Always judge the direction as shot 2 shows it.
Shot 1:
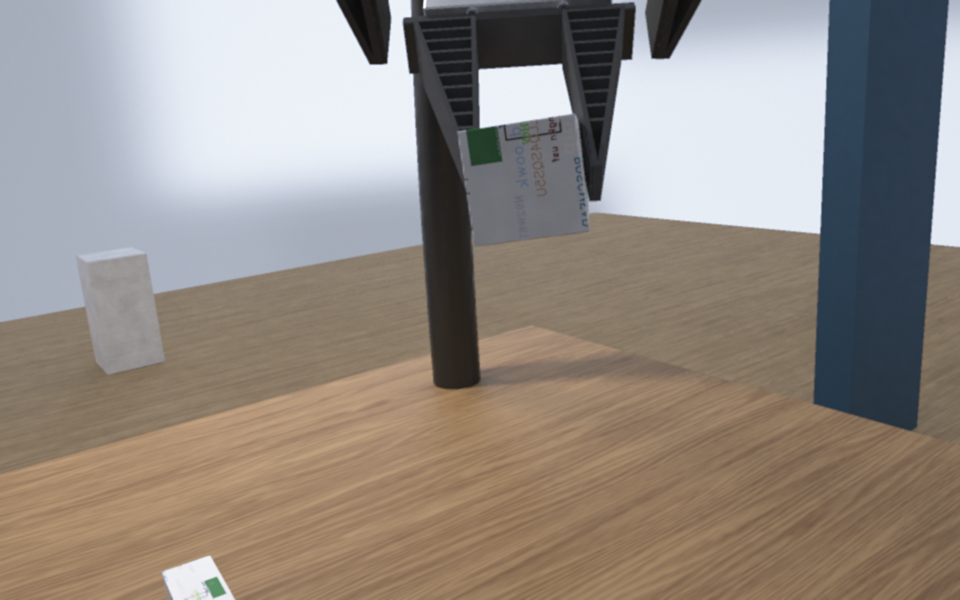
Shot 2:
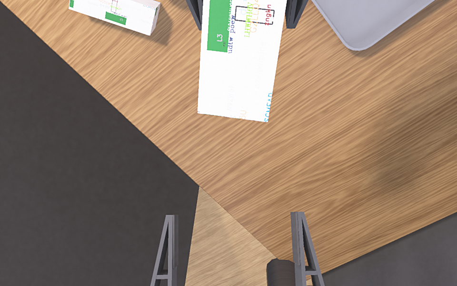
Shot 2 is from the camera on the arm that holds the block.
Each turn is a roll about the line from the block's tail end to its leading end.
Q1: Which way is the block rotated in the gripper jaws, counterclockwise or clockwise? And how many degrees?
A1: clockwise, 5°
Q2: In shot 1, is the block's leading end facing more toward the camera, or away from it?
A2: toward
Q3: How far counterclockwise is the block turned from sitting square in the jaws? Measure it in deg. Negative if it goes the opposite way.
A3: -5
